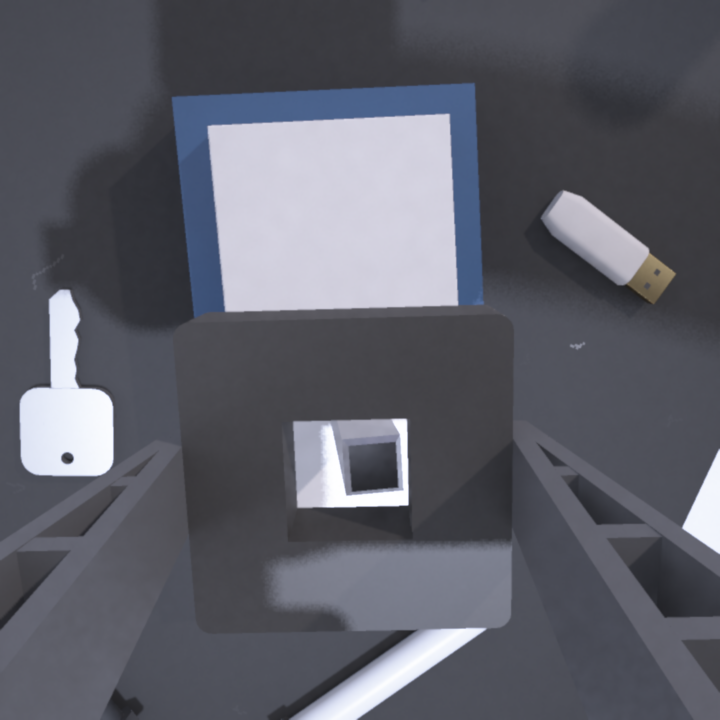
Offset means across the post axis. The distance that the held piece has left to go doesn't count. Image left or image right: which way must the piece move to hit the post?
Image right

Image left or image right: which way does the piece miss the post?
Image left

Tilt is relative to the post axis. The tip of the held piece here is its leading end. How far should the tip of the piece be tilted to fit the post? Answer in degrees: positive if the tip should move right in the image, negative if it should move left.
-6.7°

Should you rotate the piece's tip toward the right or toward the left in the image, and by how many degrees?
Toward the left, 6.7°

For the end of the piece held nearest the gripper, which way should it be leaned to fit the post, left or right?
right

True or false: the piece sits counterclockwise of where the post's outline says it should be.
False.

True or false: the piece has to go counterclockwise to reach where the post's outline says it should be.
True.

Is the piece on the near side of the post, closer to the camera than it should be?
Yes
